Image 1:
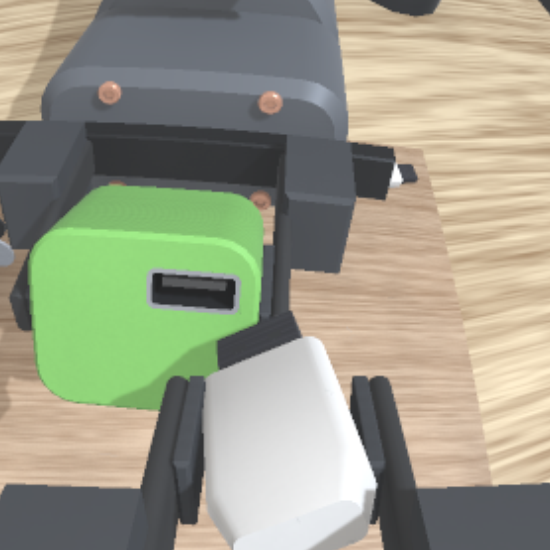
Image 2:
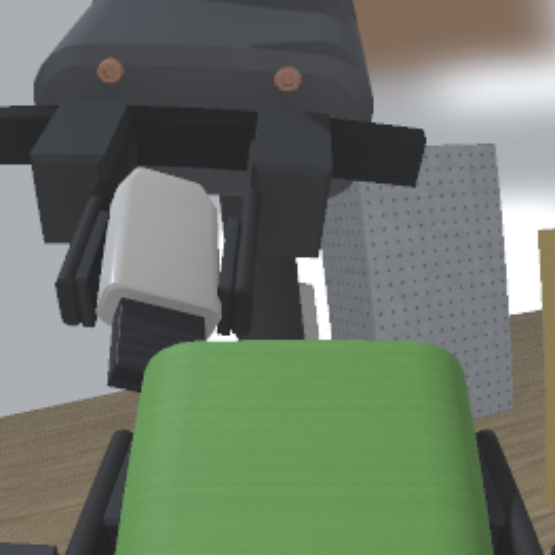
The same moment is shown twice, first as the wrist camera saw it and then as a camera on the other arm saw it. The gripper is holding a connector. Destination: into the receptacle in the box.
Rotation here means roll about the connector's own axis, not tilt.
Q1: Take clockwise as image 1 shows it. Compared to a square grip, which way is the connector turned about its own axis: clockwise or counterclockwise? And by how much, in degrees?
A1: counterclockwise, 21 deg
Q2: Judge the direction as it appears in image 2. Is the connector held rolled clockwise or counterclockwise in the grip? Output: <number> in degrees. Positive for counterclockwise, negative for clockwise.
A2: -21
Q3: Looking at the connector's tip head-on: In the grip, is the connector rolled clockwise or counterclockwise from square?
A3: clockwise
